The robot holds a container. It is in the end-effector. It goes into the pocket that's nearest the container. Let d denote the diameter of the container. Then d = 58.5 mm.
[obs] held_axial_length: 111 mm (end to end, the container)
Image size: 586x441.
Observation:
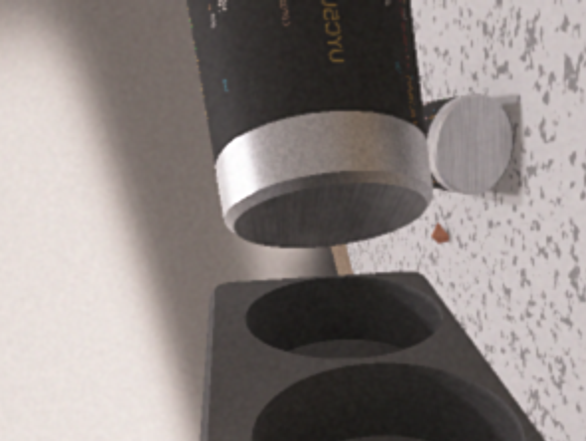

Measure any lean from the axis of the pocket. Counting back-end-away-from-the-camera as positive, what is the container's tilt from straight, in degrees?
32 degrees
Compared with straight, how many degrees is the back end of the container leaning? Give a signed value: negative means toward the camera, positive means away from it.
+32°
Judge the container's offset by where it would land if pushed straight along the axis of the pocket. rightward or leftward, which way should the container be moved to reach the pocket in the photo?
rightward
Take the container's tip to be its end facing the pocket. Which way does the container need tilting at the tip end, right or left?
Left
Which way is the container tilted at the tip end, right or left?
Right
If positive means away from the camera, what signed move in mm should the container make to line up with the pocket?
+11.1 mm
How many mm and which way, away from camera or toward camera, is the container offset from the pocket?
11.1 mm toward the camera.
